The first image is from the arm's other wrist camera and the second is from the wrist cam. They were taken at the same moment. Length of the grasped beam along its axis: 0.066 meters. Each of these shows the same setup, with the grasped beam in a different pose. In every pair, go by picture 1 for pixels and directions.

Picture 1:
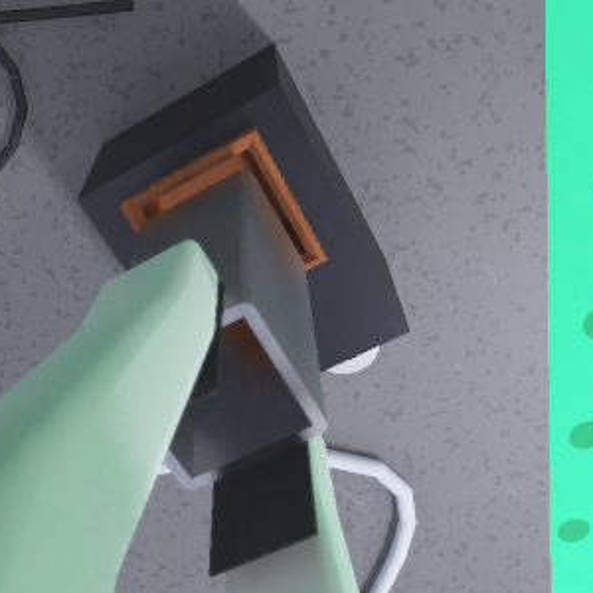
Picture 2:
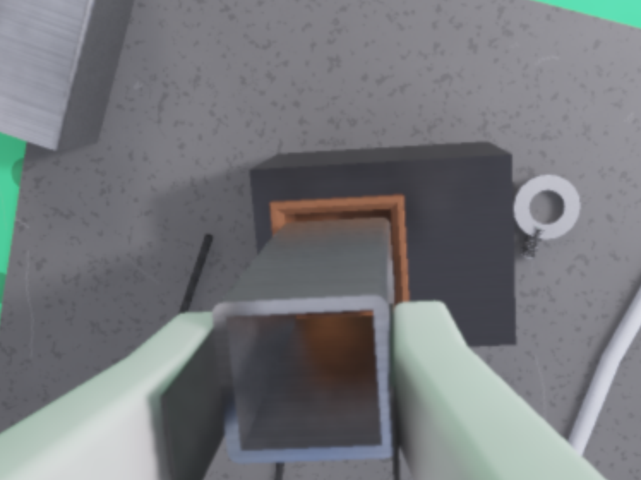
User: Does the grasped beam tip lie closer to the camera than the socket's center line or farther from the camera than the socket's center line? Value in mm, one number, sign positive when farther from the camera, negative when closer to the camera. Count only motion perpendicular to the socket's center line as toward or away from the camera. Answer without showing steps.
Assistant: 0.0

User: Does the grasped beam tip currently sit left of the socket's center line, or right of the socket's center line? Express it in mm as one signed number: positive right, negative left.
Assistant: 0.0

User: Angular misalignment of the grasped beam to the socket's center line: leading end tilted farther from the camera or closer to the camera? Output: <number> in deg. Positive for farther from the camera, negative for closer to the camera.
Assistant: 0.0

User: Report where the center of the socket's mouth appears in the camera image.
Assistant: [224, 233]

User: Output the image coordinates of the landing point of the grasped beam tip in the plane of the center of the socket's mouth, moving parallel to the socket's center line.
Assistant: [224, 233]

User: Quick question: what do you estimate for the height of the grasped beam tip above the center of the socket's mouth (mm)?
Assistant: 8.3 mm

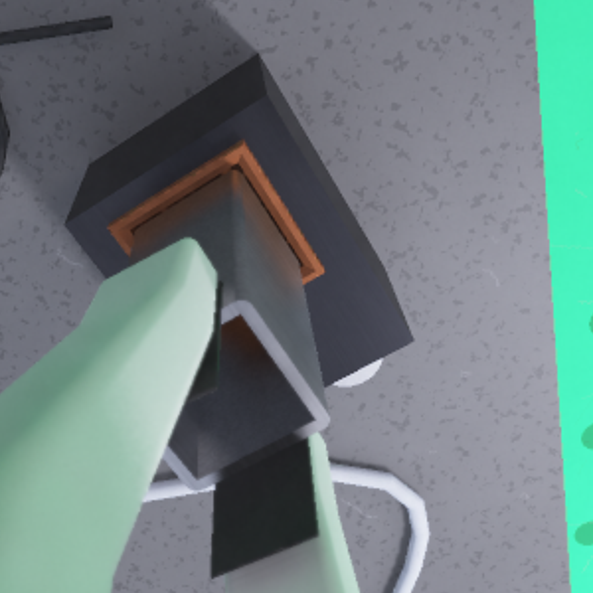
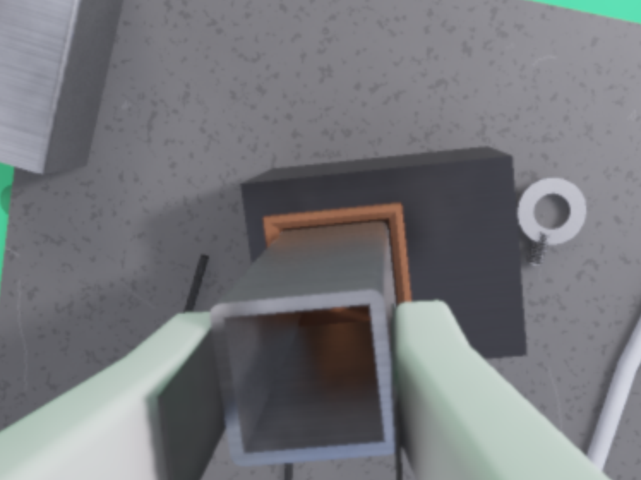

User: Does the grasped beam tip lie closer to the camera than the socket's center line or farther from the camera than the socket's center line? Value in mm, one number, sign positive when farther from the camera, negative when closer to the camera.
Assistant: -0.3

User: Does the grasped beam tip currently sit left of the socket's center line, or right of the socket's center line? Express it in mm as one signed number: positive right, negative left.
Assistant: -0.2

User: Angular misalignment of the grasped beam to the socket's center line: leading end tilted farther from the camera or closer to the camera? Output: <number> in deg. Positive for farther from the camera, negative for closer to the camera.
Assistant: 0.0

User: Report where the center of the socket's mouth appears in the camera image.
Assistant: [218, 251]

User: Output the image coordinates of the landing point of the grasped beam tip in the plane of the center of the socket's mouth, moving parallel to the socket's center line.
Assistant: [217, 250]

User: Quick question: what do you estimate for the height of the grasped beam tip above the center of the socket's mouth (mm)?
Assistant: 0.2 mm

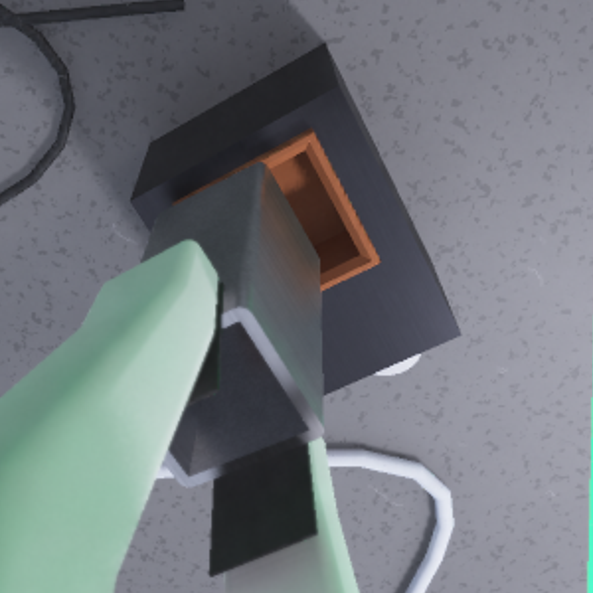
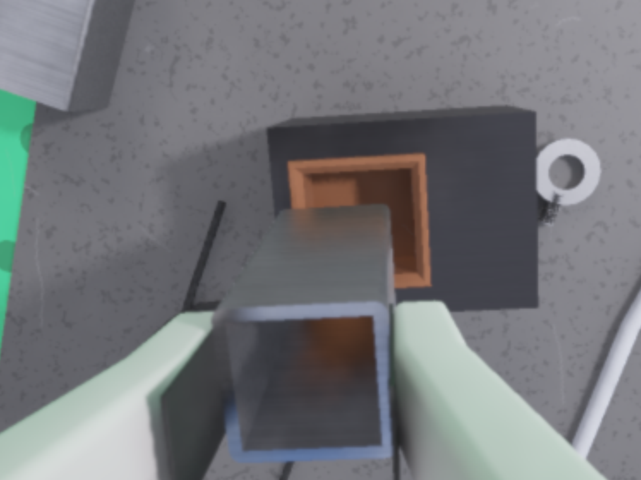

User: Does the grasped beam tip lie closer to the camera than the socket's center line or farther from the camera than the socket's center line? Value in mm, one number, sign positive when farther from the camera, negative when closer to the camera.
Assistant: -1.9

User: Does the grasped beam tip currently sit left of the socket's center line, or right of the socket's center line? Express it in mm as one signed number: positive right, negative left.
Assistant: -9.6

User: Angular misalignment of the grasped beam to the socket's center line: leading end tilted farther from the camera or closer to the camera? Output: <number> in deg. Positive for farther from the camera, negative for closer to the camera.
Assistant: -1.4

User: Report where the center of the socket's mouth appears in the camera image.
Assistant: [278, 236]

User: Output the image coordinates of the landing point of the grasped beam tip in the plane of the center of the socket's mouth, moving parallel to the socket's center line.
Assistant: [239, 229]

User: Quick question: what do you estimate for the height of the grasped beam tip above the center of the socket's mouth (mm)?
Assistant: 7.0 mm

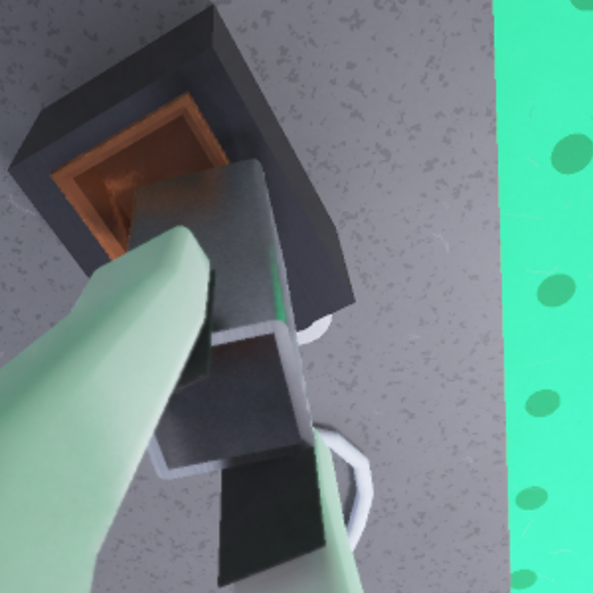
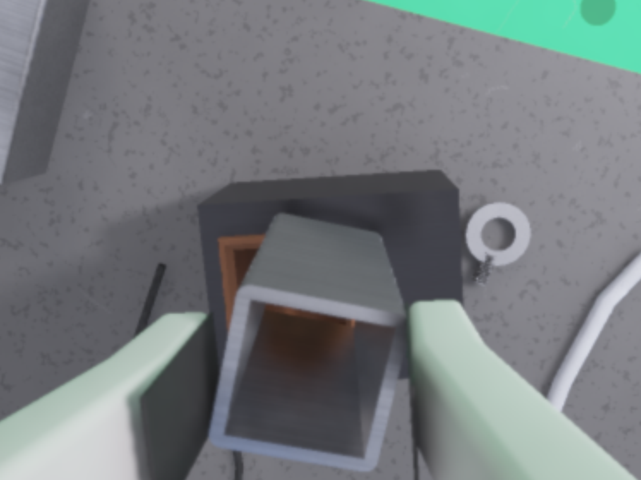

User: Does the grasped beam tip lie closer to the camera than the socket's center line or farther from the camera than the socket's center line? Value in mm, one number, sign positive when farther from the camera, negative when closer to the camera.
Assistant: 2.4

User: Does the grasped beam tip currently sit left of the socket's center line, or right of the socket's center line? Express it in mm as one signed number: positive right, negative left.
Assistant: 12.6

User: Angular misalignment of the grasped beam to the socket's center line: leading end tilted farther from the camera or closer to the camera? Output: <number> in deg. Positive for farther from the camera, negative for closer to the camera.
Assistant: -2.2

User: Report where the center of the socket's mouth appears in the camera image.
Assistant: [160, 203]

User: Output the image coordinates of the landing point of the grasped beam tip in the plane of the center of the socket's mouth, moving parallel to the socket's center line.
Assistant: [211, 217]

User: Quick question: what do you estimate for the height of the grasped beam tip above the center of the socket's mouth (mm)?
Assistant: 6.8 mm

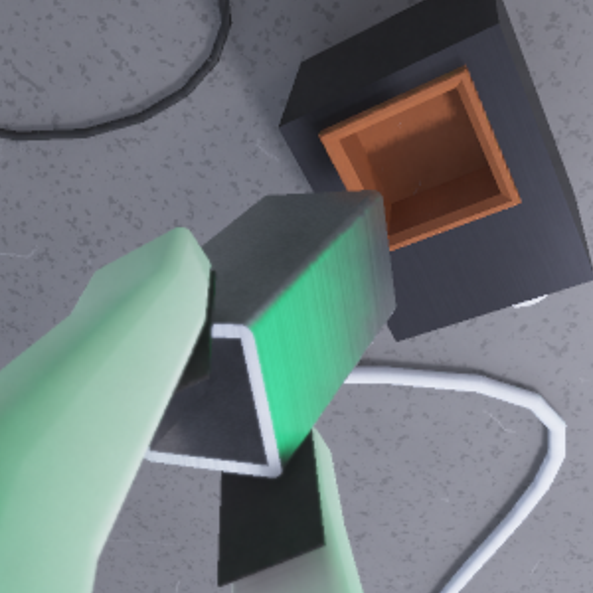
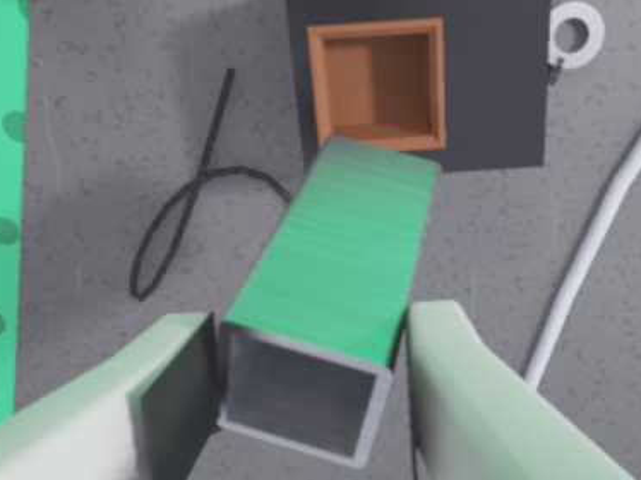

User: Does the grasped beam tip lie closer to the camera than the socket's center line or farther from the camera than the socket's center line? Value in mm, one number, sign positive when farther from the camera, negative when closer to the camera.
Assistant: 7.7

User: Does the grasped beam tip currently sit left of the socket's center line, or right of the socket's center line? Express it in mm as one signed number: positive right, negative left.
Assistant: -19.5

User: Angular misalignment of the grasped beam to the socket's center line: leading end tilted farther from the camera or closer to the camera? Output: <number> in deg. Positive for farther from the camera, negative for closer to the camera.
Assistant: 6.8

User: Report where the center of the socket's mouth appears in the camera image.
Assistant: [419, 170]

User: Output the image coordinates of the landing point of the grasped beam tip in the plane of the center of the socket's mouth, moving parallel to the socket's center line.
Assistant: [339, 191]

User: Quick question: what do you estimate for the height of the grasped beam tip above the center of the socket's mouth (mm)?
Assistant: 30.9 mm
